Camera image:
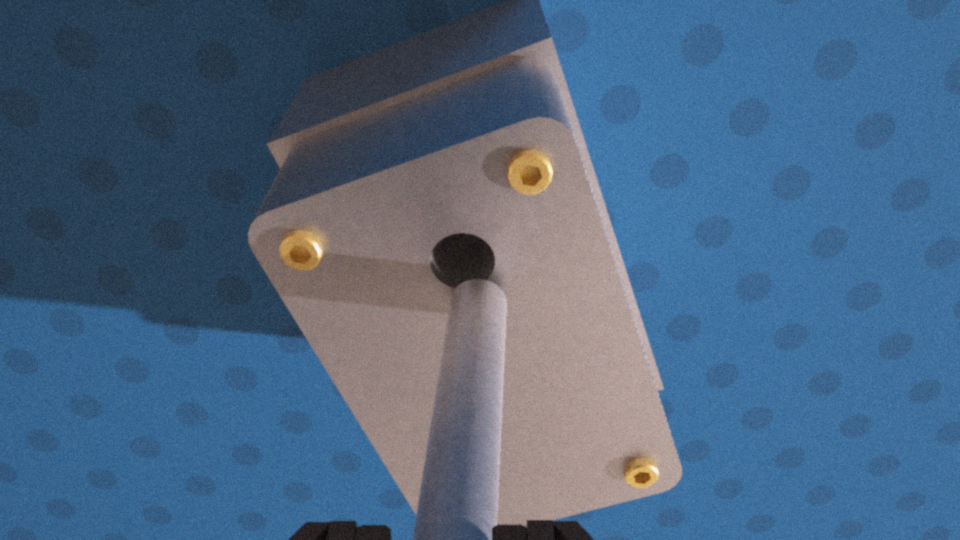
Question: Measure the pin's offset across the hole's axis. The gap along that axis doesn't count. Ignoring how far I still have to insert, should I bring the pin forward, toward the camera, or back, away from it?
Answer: I should bring it forward.

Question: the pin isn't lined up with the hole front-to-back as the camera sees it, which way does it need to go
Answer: forward, toward the camera

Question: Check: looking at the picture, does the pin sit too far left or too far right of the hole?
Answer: Too far right

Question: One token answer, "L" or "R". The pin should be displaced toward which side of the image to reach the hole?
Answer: L

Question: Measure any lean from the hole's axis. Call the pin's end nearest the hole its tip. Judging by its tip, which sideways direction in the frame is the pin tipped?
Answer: Right
